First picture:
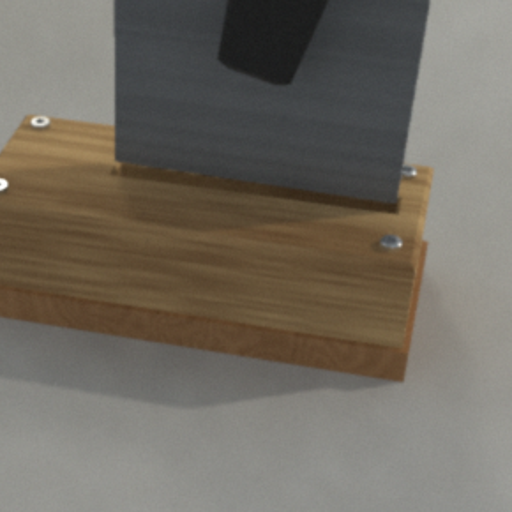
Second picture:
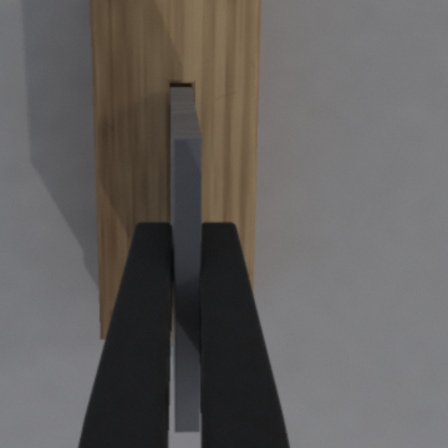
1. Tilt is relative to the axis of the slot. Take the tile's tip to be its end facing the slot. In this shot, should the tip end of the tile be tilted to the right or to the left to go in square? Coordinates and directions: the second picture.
It should be tilted to the right.
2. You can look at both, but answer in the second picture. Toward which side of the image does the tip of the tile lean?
Left
